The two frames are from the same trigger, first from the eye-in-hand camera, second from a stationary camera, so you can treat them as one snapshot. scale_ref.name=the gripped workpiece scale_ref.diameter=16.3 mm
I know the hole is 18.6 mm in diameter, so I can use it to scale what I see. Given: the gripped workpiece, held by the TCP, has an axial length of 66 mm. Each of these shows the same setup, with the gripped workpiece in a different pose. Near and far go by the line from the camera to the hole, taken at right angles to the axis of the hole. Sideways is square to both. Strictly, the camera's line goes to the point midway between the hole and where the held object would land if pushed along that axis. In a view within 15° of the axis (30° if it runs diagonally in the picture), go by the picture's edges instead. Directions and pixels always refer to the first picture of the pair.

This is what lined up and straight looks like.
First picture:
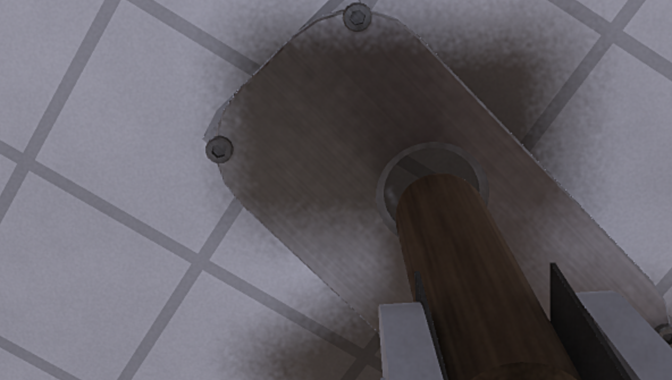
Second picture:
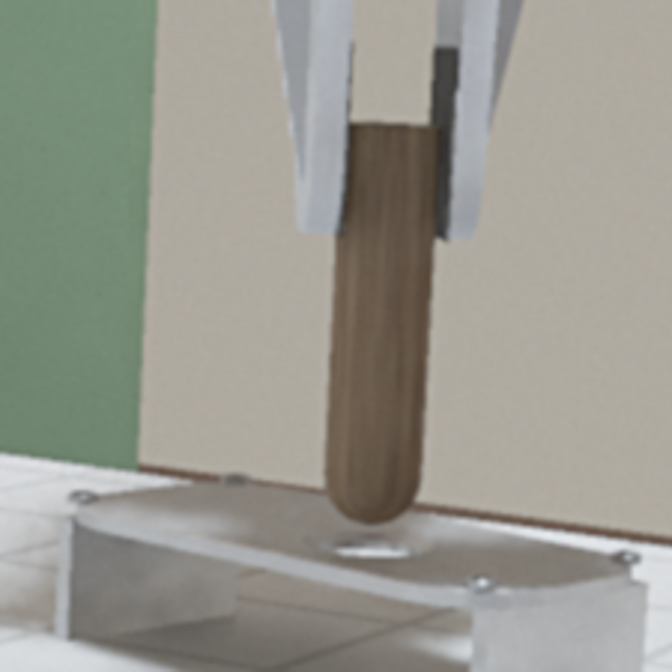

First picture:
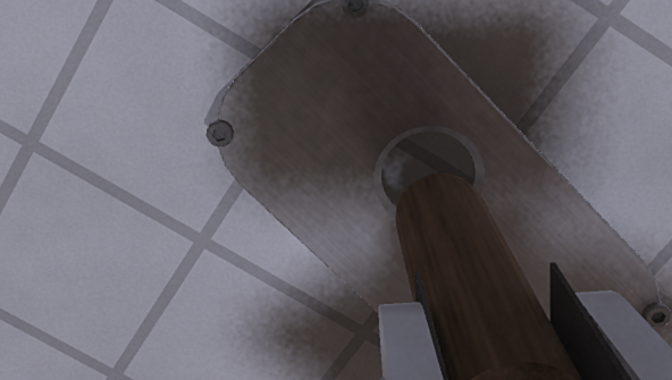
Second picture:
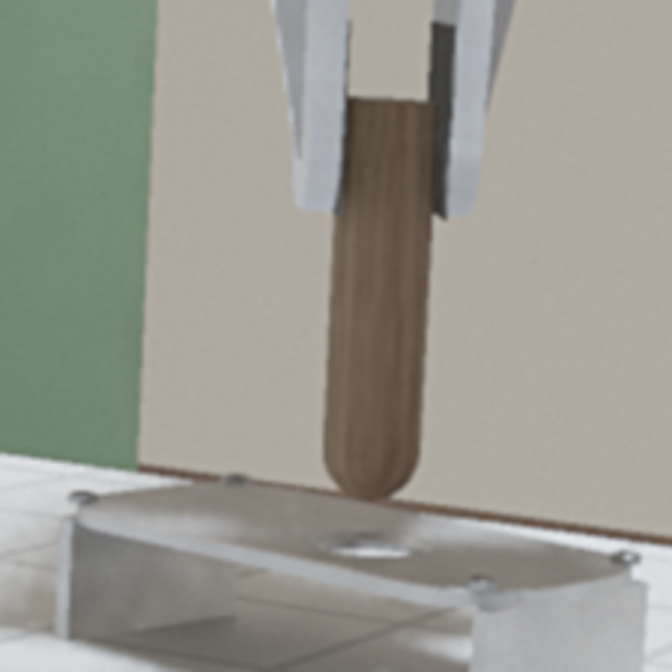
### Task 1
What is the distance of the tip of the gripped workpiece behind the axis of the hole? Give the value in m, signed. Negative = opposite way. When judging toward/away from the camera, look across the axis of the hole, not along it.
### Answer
0.0020
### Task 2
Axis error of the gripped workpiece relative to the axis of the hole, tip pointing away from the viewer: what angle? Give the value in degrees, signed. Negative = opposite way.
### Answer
2
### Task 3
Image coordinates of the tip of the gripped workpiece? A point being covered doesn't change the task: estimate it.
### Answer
x=434, y=201
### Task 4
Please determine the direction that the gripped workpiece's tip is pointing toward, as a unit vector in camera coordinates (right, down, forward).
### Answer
[0.06, -0.29, 0.95]

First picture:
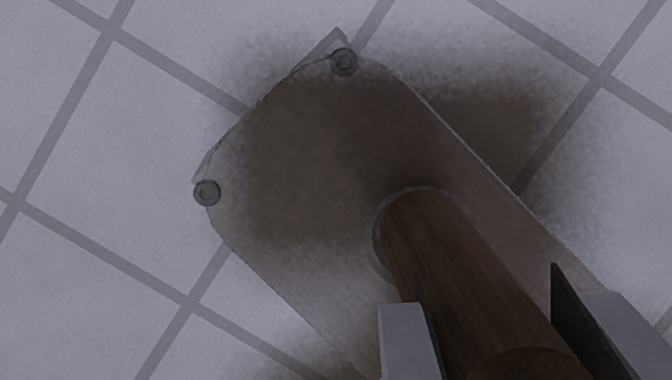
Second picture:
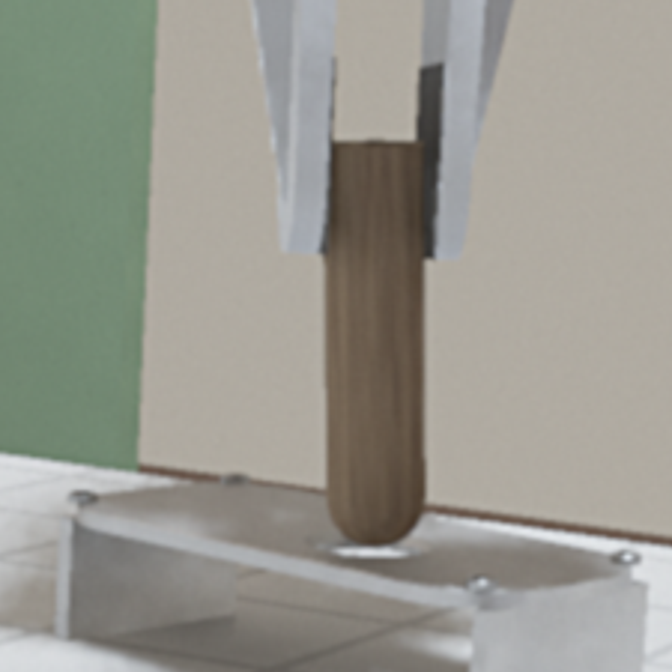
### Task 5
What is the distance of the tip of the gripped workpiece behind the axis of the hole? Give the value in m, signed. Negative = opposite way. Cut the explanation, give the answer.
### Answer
-0.0042
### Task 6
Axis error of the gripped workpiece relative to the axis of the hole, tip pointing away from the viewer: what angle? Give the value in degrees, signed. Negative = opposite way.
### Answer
1
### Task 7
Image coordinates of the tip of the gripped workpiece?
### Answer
x=416, y=219
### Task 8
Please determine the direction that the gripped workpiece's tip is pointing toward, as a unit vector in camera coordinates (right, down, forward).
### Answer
[0.00, -0.22, 0.98]

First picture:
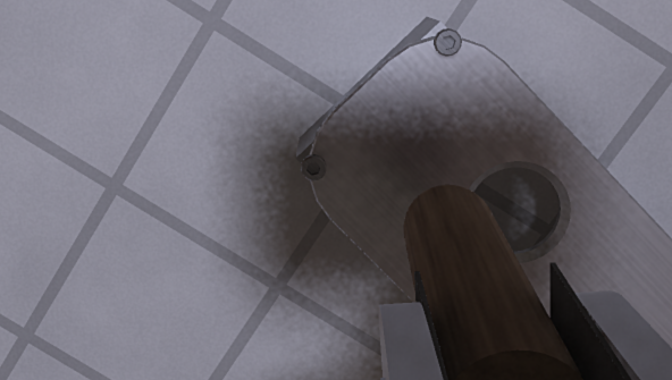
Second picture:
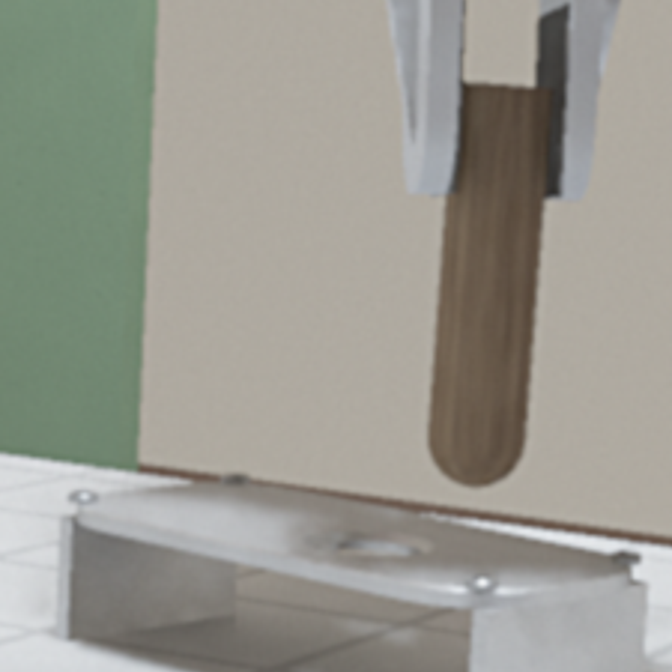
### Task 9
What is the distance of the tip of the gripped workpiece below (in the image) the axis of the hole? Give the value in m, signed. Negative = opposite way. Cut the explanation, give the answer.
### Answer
-0.0026
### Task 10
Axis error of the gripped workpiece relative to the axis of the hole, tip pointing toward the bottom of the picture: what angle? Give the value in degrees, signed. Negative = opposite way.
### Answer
-2
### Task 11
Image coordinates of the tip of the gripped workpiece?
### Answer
x=443, y=214
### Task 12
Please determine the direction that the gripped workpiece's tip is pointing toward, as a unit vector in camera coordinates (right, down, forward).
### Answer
[0.09, -0.24, 0.97]
